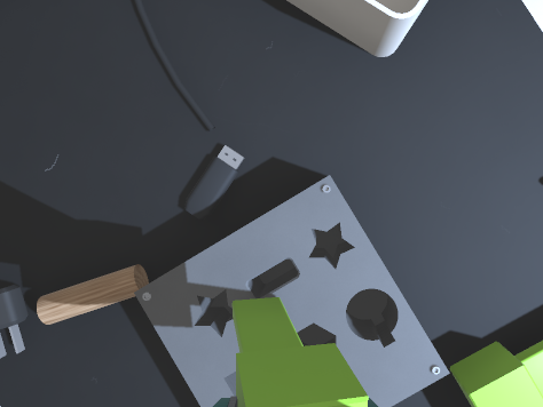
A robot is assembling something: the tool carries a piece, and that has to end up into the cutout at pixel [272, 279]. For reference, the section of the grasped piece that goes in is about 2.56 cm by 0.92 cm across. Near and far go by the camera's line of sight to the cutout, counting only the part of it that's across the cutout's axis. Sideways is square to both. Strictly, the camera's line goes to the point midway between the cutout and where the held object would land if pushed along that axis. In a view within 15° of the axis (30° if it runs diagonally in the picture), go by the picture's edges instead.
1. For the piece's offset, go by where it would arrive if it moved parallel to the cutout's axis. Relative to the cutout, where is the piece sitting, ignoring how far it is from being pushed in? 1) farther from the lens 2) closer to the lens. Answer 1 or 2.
1
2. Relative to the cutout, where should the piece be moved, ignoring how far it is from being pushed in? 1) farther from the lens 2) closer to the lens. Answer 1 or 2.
2
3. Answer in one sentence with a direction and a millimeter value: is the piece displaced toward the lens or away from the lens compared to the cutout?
It is displaced 15.7 mm away from the lens.
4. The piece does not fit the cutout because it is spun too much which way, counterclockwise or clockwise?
clockwise
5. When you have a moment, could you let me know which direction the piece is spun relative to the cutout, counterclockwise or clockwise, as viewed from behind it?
Clockwise
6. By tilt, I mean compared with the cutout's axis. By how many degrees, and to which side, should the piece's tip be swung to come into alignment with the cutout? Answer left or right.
17.7 degrees, right
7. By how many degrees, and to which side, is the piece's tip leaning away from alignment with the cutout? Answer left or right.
17.7 degrees, left
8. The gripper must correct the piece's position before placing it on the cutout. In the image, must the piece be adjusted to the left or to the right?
To the right
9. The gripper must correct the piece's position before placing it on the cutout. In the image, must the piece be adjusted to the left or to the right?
To the right
